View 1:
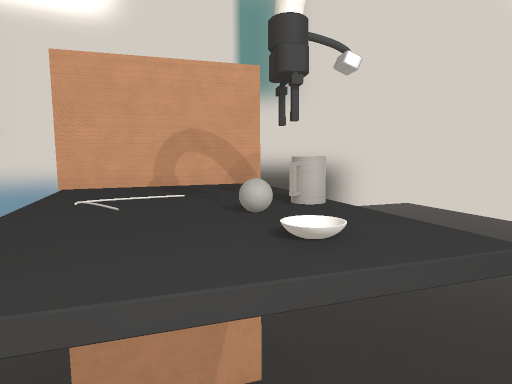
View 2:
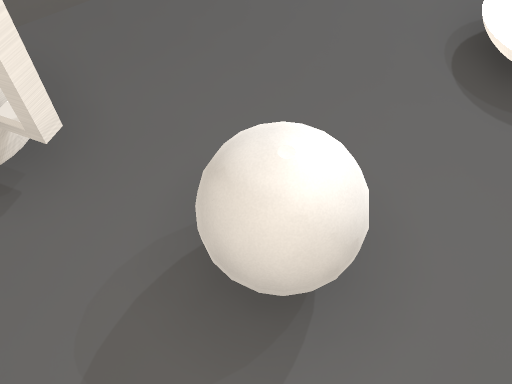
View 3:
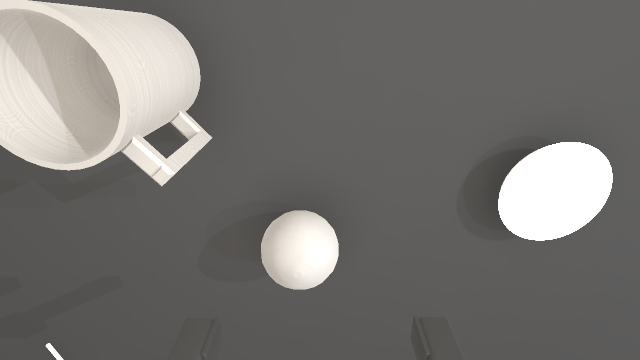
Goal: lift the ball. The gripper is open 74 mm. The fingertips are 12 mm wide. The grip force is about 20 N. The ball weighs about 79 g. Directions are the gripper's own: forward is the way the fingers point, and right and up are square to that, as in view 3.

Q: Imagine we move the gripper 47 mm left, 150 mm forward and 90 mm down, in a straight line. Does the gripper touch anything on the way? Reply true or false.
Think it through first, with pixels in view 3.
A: Path of the gripper's tip: [316, 327] to [269, 266]
Height above the table: 162 mm to 12 mm
After 129 mm, a finger hits the ball at [325, 271].
Answer: true
